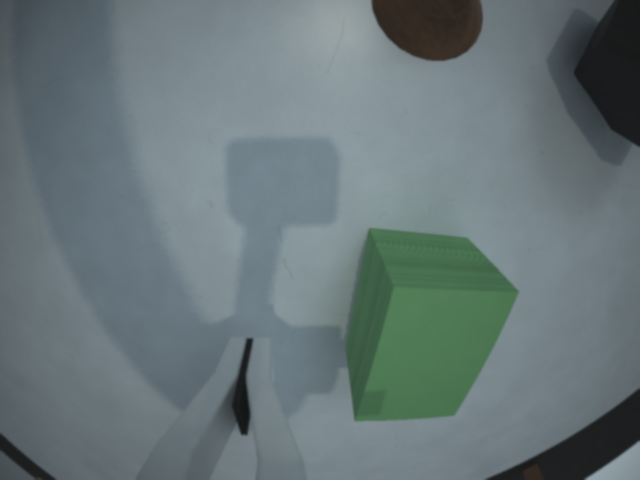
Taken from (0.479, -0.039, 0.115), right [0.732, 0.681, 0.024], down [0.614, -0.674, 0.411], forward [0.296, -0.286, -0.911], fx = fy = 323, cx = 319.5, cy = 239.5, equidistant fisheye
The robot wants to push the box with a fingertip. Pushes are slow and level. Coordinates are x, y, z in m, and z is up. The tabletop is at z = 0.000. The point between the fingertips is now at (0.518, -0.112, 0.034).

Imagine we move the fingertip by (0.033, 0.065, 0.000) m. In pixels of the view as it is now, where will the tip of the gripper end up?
(459, 289)

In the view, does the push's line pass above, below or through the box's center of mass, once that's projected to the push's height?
Above it

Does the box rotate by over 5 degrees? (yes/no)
yes
